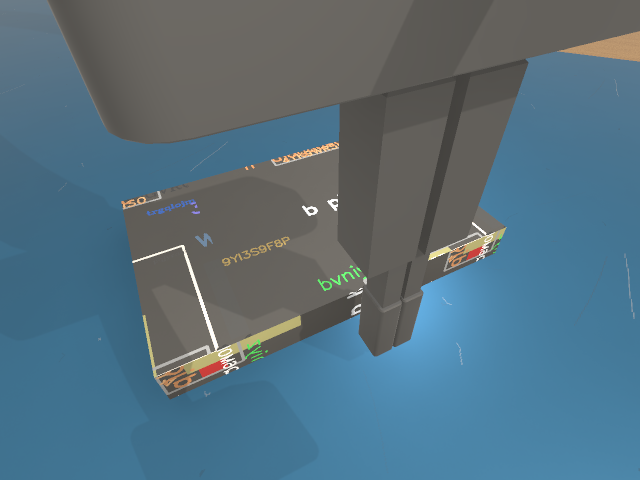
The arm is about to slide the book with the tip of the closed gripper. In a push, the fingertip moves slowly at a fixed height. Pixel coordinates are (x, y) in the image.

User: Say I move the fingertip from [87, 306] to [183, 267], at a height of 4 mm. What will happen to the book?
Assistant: It slides along with almost no turn.
